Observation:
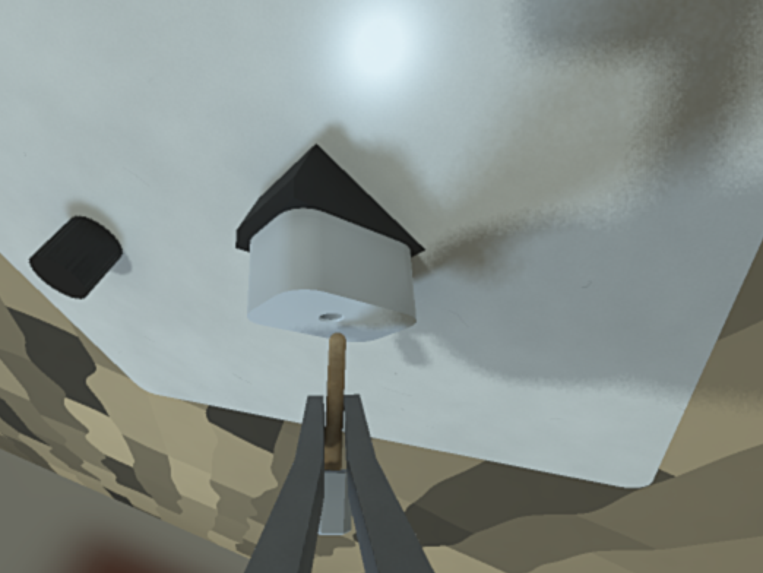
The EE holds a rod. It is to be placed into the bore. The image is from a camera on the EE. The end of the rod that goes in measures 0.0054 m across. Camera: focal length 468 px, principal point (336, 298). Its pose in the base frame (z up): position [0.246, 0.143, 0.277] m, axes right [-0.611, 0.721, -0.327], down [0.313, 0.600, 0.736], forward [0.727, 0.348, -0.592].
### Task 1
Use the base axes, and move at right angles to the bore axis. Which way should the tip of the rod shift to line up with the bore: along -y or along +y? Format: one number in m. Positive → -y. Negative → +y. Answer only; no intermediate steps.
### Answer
0.0045

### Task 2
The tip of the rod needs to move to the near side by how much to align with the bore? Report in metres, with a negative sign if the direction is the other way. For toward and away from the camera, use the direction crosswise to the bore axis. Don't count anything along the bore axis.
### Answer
0.0058

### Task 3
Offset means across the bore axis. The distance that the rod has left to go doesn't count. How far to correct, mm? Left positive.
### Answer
1.9 mm

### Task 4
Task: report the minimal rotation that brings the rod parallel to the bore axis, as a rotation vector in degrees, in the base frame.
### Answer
[1, -7, 3]

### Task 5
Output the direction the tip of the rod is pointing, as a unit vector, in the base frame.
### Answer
[-0.13, -0.45, -0.88]

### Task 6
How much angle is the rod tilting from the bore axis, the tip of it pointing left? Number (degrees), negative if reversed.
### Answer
-4.0

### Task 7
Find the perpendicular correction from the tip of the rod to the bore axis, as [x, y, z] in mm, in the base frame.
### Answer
[-3.4, -4.5, 2.3]

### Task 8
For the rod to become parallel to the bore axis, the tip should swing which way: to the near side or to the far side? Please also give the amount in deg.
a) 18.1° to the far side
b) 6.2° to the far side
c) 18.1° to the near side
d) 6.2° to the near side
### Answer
b

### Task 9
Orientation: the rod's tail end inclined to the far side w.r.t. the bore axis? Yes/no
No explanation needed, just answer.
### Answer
Yes
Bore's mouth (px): (331, 317)
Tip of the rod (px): (338, 332)
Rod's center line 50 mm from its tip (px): (330, 506)
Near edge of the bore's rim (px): (331, 314)
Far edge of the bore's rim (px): (331, 321)
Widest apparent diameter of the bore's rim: 22 px
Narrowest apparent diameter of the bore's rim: 7 px
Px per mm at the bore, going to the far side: 1.1
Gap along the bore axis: 0.0029 m
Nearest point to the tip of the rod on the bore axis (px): (331, 326)
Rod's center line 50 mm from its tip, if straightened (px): (343, 508)
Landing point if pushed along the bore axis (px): (337, 324)
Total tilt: 7.4°
